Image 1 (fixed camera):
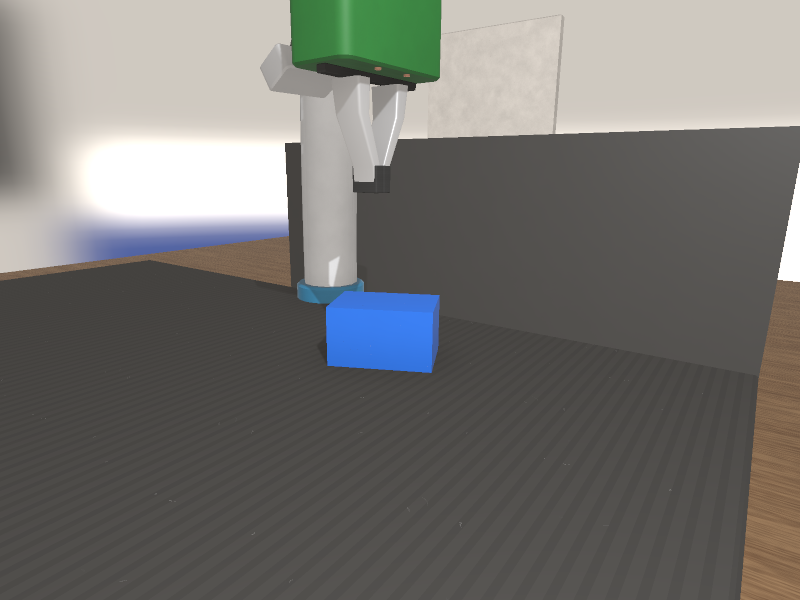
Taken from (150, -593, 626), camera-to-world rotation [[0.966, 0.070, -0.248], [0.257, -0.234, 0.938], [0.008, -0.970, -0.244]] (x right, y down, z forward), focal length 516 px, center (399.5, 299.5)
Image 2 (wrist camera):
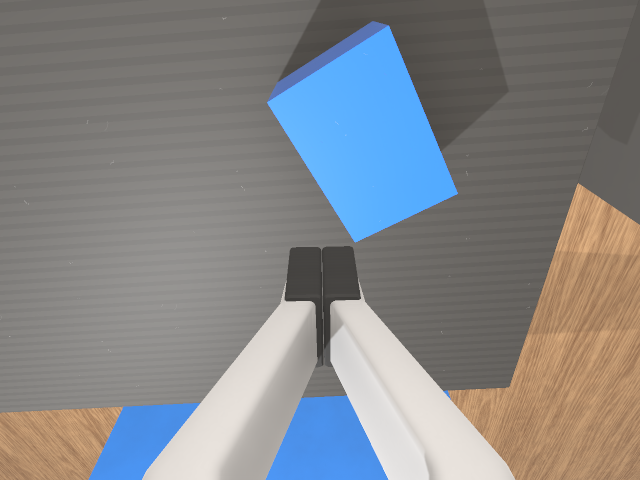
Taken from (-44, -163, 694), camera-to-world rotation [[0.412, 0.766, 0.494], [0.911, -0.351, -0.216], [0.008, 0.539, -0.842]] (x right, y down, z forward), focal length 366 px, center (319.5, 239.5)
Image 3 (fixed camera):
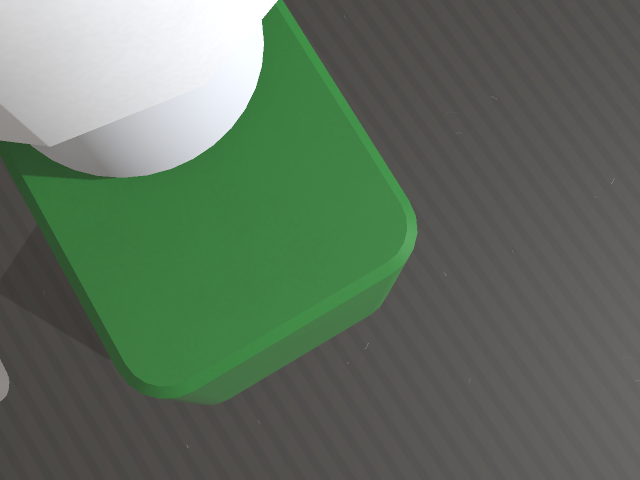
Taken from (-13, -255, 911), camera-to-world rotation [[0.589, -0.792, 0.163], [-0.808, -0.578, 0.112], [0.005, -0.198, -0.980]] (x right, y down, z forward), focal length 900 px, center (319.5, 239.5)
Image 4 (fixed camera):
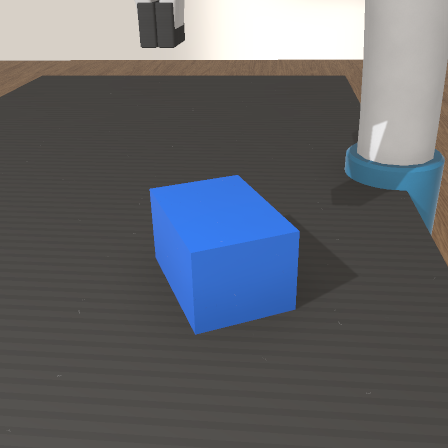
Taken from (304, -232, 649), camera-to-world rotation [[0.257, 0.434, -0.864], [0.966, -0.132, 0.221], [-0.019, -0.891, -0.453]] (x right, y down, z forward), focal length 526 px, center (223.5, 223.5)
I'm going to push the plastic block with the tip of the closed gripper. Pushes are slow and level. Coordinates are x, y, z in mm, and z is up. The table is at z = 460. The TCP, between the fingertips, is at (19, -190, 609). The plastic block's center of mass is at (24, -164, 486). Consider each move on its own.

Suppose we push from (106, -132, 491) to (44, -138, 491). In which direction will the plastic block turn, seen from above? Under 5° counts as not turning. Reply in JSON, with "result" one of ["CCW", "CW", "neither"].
{"result": "CCW"}

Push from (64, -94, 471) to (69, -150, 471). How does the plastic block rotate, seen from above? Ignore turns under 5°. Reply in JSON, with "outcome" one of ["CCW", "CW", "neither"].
{"outcome": "CW"}

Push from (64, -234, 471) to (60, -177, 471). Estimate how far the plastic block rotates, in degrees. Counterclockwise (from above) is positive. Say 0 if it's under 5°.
30

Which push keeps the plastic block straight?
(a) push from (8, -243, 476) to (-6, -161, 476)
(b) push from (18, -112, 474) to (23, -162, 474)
(b)

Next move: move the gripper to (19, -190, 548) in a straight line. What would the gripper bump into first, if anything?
Nothing

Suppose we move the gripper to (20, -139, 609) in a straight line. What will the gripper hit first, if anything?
Nothing

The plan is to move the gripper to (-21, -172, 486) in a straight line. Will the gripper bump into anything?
Yes.
